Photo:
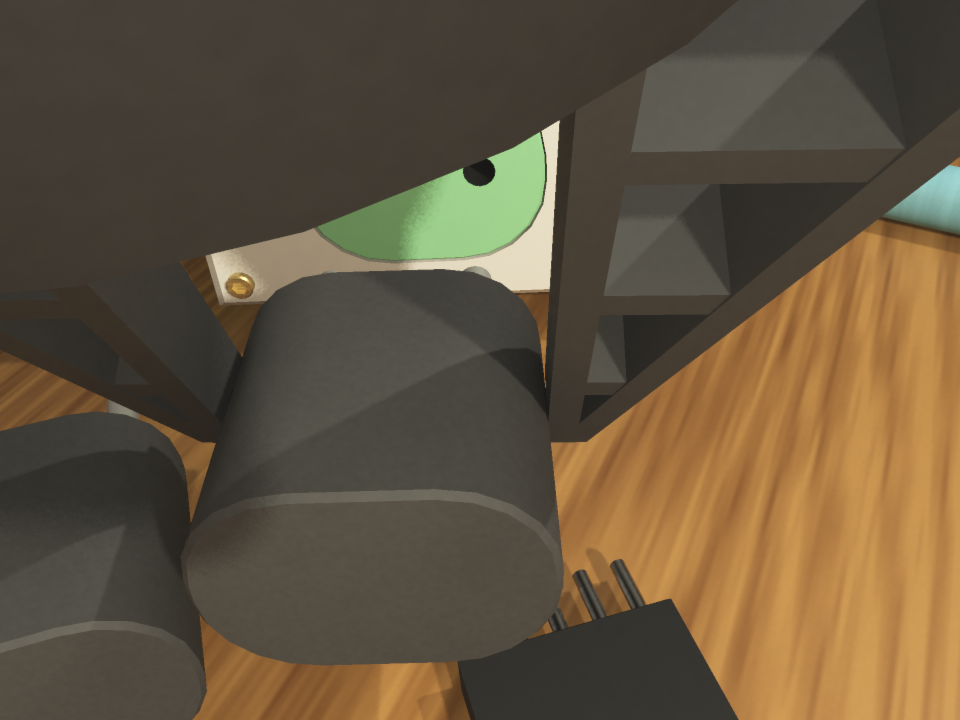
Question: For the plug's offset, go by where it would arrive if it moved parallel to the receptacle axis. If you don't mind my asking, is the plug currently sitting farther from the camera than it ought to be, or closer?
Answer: farther
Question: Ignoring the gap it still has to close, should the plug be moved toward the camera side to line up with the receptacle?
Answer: Yes
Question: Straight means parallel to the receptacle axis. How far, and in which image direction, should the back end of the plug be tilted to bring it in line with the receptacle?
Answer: 2° to the left
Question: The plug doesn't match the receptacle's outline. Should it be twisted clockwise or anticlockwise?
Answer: anticlockwise
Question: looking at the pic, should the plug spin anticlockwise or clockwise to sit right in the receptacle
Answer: anticlockwise
